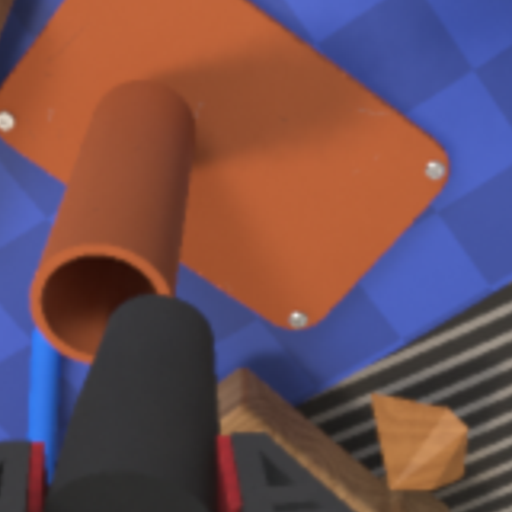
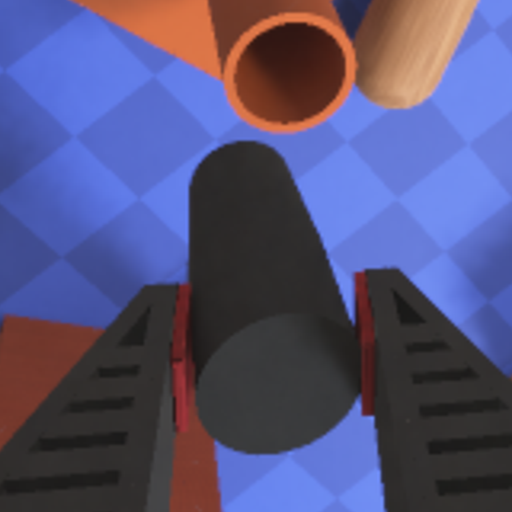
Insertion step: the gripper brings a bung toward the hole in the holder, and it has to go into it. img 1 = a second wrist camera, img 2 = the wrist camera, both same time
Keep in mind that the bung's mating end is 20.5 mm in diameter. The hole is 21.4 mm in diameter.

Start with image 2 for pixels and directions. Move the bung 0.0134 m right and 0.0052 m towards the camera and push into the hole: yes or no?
Yes. It's already straight, so go ahead.
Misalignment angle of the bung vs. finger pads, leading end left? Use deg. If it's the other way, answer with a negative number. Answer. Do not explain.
8
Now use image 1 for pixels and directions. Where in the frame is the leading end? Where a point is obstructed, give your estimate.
(159, 340)
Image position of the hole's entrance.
(100, 307)
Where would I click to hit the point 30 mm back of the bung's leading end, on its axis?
(140, 464)
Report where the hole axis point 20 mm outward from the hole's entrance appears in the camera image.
(85, 372)
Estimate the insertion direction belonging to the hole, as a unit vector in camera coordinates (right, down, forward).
[0.00, -0.28, 0.96]
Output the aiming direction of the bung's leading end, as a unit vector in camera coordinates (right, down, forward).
[0.01, -0.28, 0.96]
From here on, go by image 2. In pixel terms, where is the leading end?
(240, 184)
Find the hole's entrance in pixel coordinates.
(290, 73)
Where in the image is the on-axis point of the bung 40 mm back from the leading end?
(277, 361)
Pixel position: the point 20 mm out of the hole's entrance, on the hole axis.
(309, 130)
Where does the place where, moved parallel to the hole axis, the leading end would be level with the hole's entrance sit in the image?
(227, 117)
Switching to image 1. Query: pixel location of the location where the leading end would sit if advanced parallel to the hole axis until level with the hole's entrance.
(169, 271)
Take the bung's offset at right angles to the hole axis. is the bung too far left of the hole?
no
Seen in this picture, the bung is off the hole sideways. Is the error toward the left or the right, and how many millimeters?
Toward the right, 10.4 mm
